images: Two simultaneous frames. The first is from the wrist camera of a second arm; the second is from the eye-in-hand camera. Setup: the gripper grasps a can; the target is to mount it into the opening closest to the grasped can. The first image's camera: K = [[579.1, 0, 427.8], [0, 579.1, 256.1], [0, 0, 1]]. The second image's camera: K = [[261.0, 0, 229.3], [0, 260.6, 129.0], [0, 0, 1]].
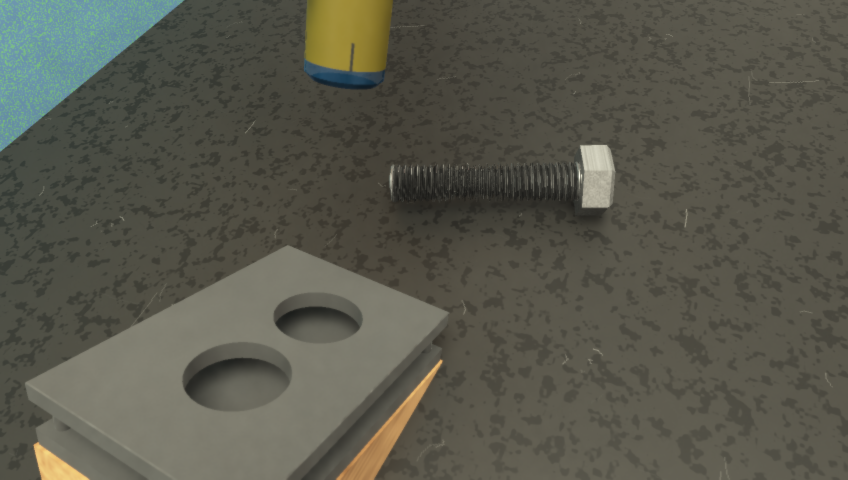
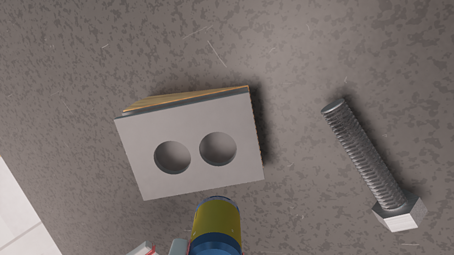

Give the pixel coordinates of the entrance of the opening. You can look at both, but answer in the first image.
(318, 316)

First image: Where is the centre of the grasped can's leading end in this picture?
(344, 80)

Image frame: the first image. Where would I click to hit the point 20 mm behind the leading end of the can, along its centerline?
(349, 12)

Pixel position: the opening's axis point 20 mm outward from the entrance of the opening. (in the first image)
(322, 271)

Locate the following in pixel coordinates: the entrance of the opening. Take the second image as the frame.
(217, 149)

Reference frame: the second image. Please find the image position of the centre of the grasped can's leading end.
(217, 212)

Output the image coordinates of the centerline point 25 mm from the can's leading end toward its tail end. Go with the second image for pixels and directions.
(215, 245)

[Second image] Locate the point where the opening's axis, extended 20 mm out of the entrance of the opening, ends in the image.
(216, 159)

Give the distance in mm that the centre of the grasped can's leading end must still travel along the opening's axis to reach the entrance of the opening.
88 mm

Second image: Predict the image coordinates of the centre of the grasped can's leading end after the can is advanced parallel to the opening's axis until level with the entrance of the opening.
(222, 149)

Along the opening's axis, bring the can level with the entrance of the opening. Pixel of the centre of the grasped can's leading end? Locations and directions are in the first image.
(325, 312)
